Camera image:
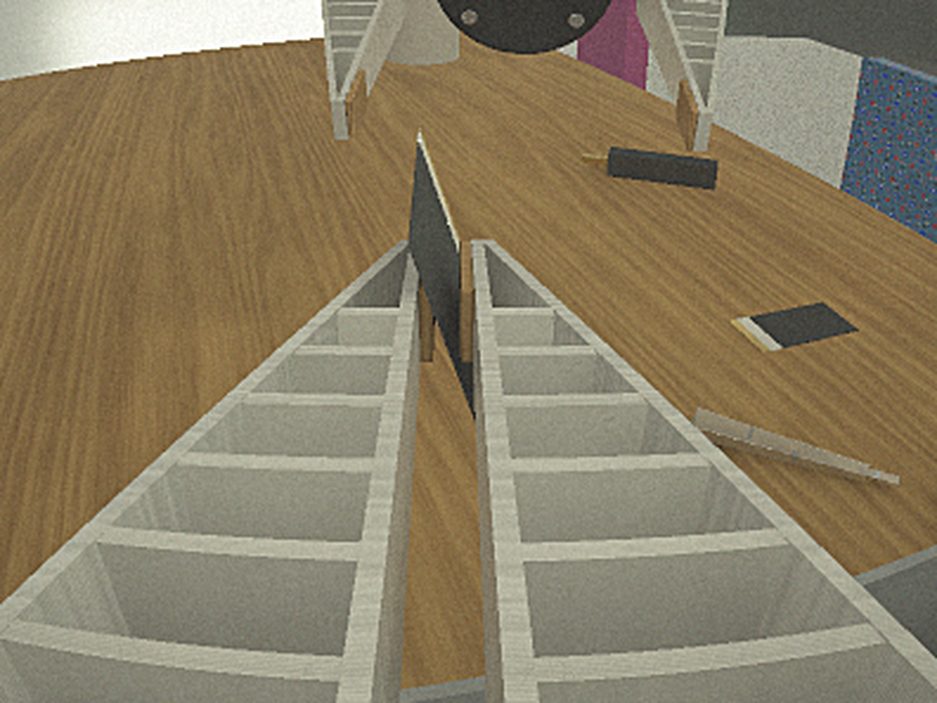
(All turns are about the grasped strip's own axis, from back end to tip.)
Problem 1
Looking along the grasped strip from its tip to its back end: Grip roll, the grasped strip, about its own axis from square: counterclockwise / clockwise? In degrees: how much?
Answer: clockwise, 18.4°
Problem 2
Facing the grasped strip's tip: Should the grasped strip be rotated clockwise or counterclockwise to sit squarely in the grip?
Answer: counterclockwise
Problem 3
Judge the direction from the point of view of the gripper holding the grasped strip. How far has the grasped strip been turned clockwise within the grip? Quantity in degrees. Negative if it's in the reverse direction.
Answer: -18.4
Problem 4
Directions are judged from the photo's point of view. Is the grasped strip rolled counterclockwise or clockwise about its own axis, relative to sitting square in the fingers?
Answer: counterclockwise
